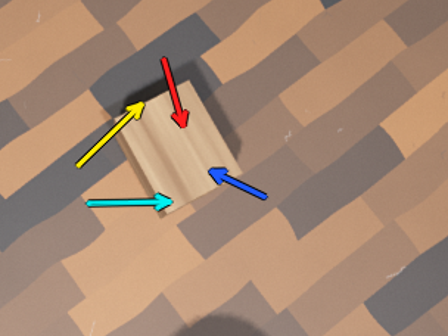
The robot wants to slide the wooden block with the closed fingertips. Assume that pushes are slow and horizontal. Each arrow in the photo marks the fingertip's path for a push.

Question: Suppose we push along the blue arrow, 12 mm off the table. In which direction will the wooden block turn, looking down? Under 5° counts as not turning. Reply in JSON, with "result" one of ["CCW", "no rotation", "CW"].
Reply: {"result": "no rotation"}
